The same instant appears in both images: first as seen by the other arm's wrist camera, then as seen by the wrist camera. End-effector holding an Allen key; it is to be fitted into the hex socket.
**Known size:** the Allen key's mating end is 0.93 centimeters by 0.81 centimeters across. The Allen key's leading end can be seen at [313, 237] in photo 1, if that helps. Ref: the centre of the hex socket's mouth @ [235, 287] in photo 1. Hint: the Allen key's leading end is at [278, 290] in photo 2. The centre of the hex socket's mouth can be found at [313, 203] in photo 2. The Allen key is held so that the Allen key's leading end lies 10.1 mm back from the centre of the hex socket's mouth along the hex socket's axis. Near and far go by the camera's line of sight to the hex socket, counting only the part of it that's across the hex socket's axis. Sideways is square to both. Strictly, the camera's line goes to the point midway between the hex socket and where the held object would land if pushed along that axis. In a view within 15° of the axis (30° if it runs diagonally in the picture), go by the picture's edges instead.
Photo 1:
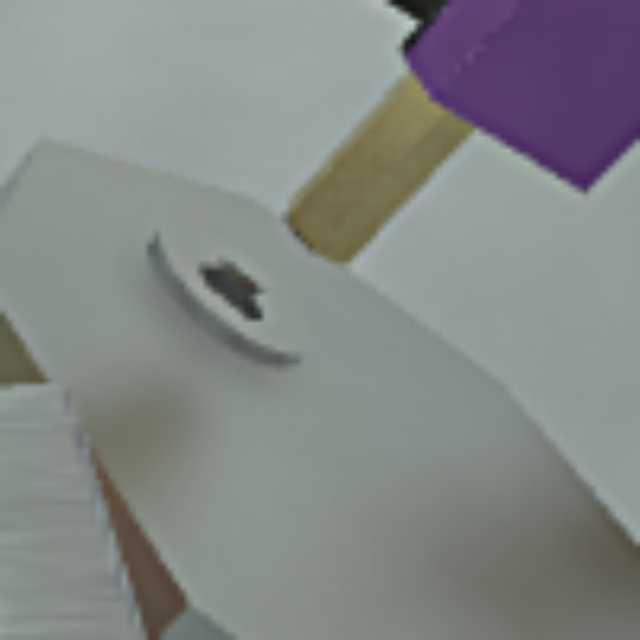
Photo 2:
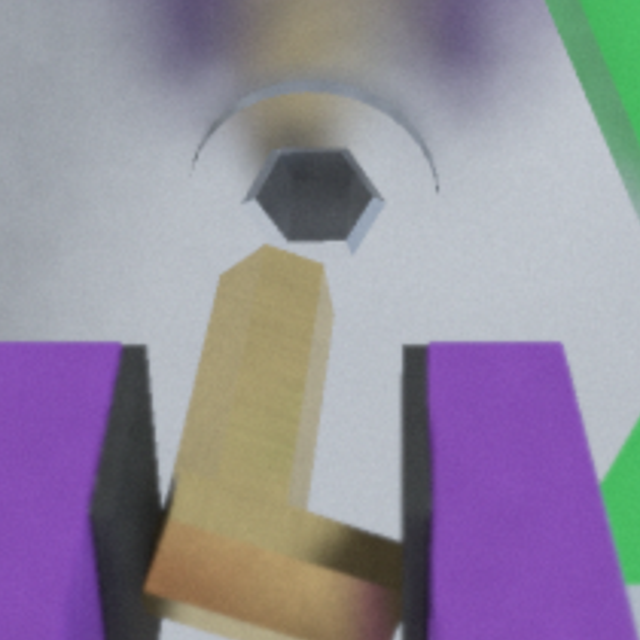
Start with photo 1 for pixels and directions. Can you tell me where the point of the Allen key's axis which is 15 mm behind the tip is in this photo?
[409, 133]

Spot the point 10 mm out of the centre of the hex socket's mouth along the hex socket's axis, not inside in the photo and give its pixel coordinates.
[294, 219]

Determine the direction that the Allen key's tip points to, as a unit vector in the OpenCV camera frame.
[-0.55, 0.71, 0.45]

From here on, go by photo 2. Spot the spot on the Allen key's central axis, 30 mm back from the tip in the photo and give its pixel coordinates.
[229, 551]

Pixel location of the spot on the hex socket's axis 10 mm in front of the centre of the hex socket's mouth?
[306, 270]

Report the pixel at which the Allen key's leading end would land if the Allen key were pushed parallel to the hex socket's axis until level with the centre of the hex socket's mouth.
[286, 222]

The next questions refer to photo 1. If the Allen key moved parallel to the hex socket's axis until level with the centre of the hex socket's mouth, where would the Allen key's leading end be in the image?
[253, 305]

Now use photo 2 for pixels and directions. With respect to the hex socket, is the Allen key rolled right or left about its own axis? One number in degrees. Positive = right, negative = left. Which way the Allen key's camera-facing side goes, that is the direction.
+23

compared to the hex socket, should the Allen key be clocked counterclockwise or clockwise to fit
counterclockwise

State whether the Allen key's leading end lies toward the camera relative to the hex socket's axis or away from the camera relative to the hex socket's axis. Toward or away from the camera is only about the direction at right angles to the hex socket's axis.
away

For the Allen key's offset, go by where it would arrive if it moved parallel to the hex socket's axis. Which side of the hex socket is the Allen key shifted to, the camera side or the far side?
The far side, 2 mm.

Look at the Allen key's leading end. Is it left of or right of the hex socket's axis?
left

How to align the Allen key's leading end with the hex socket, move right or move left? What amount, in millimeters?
right, 2 mm

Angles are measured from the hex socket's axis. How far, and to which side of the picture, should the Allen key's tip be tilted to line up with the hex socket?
2° to the left

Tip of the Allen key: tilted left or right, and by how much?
Right by 2°

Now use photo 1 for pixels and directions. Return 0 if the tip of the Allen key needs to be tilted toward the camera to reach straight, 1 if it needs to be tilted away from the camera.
0

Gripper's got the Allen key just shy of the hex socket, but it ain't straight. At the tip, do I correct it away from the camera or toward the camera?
Toward

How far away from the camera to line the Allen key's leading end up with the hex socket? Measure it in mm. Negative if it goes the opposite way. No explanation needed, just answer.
+1
